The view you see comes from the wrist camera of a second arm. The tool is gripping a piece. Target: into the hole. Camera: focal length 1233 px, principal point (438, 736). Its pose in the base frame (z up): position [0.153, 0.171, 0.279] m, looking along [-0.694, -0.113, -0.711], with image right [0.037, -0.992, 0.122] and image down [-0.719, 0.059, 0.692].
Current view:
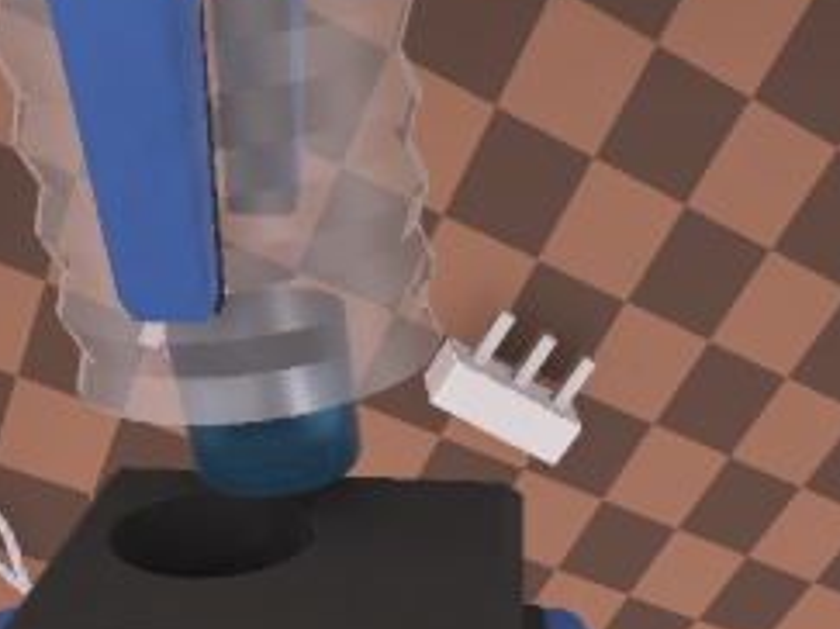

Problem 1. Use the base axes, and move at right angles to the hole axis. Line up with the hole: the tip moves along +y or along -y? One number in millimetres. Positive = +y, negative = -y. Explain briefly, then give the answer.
Move right ≈ -5.7 mm, along [0.00, -1.00, -0.03]
Move to the far side ≈ -7.0 mm, along [-0.16, 0.03, -0.99]
y: -5.7 × -1.0 + -7.0 × 0.03 = 5.5 mm
So: 5.5
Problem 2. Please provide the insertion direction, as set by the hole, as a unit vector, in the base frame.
[-0.99, 0.00, 0.16]
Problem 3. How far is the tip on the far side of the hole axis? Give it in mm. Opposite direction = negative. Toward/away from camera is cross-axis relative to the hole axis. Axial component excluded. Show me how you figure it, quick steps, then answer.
Tip at (280, 462), hole at (212, 529)
Gap along the axis ≈ 2.4 mm
Pushed straight in, it lands at (281, 489)
Its miss has a component of 36.4 px to the far side
Scale that way ≈ 5.23 px/mm
Offset = 36.4 / 5.23 = 7.0 mm
So: 7.0
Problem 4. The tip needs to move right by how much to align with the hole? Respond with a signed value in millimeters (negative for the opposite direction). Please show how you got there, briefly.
Tip at (280, 462), hole at (212, 529)
Gap along the axis ≈ 2.4 mm
Pushed straight in, it lands at (281, 489)
Its miss has a component of 71.8 px right
Scale that way ≈ 12.63 px/mm
Offset = 71.8 / 12.63 = 5.7 mm
So: -5.7
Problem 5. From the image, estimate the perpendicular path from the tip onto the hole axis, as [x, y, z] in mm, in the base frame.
[1.1, 5.5, 7.0]
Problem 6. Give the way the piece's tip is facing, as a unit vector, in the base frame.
[-0.98, -0.11, 0.15]
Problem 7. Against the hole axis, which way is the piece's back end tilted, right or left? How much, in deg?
Left, 6°
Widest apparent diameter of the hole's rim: 204 px
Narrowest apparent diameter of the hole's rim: 87 px
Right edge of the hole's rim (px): (313, 524)
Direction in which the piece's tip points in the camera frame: [0.09, 0.81, 0.58]
